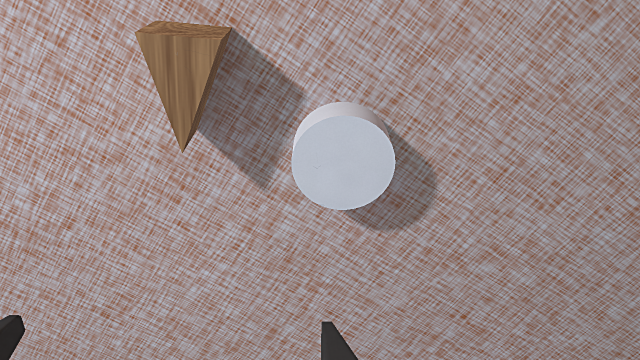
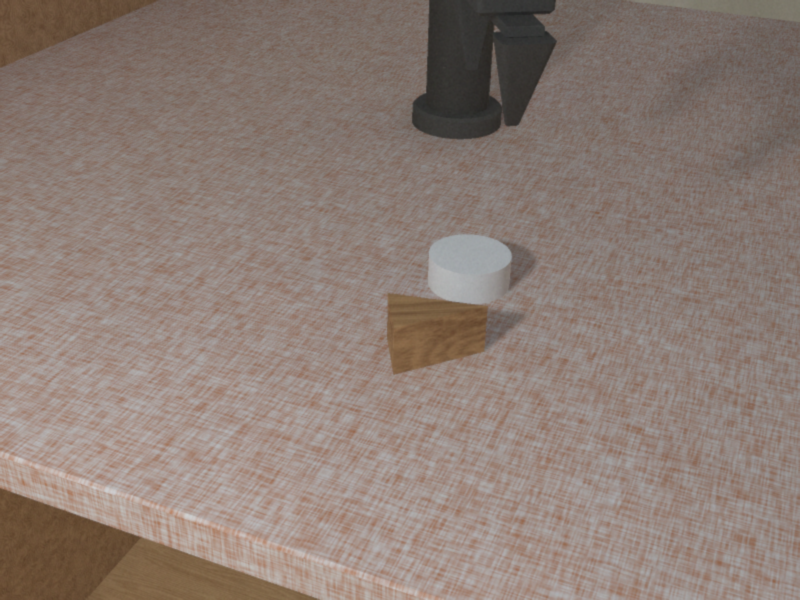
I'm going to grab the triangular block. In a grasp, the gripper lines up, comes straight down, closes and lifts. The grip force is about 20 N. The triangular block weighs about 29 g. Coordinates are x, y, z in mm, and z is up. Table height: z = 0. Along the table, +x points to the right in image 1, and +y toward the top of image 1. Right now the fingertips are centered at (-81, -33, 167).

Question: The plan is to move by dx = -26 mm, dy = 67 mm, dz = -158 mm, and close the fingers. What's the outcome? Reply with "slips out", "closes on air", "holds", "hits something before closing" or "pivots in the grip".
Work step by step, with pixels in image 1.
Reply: Open fingertips: (98, 18) and (273, 22)
Their height above the table: 10 mm
Way in: clear.
The fingers overlap it by 26 mm from their tips.
Width at the pads: 41 mm
Once gripped, the pads press on it head-on.
Weight: about 29 g
Center of mass: (187, 69), 22 mm horizontally from the middle of where it's gripped
The pads can hold that.
Answer: holds

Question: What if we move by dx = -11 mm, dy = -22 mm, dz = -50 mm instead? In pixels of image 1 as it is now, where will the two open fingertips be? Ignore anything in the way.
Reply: (74, 277) and (295, 282)
